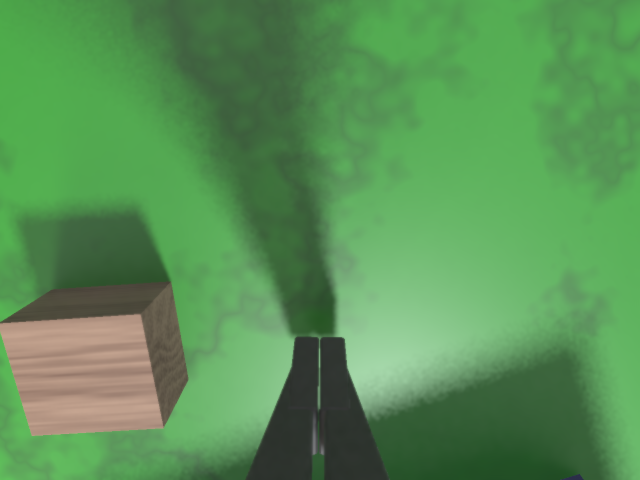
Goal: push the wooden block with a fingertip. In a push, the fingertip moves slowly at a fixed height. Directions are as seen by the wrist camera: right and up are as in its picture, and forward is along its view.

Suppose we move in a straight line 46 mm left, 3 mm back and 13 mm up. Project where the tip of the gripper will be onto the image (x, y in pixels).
(142, 309)

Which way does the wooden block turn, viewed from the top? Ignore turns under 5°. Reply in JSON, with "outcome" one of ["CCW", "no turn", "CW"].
{"outcome": "CCW"}

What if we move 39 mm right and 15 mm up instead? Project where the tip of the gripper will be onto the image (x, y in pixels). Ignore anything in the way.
(463, 300)

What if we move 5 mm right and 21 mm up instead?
(336, 279)
